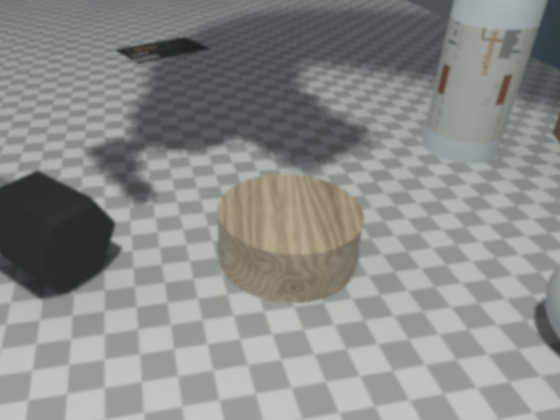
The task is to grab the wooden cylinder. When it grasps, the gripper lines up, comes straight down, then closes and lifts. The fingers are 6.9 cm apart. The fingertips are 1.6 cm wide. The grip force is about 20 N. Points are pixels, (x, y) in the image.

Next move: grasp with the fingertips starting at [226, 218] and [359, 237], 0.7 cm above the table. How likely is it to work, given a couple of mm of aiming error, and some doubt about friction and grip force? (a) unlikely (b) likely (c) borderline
c
